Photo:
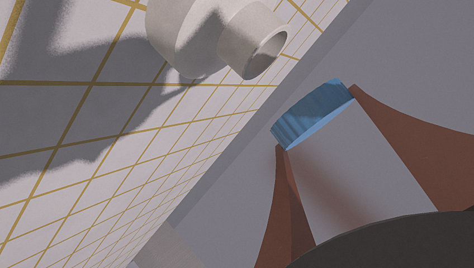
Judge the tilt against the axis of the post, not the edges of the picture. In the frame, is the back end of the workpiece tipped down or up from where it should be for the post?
down

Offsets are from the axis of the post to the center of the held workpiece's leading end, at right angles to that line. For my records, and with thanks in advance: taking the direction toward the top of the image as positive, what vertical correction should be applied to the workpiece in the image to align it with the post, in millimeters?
+7 mm

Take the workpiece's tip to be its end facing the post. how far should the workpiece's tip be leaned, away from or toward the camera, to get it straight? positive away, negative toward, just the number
-2°
